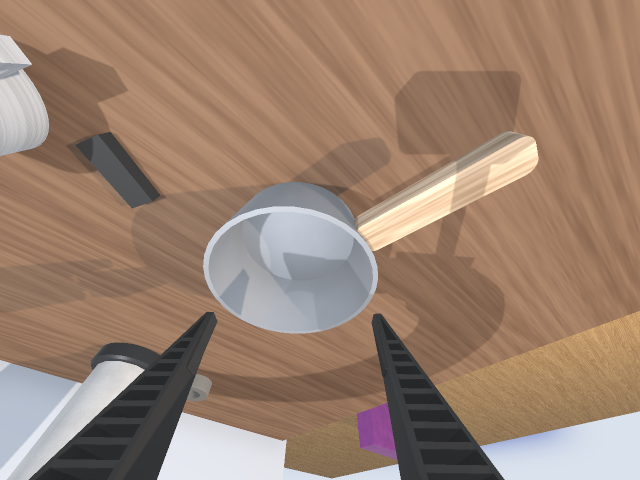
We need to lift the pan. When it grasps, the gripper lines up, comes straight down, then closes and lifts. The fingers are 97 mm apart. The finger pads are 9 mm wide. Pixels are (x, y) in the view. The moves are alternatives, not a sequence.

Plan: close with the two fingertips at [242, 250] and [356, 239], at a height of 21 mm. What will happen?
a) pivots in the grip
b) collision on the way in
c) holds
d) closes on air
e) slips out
b

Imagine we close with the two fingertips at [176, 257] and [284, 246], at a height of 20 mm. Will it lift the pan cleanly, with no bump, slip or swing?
Yes.

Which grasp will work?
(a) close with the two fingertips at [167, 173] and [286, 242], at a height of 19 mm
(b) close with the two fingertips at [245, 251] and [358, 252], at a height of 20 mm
(a)

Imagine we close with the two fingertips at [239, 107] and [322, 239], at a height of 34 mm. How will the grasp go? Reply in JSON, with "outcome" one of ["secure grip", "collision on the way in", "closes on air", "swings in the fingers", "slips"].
{"outcome": "swings in the fingers"}

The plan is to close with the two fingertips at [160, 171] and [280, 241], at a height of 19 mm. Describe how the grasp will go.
It's held firmly, and lifts cleanly.

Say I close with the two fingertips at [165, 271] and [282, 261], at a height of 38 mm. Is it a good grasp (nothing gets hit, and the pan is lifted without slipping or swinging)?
Yes
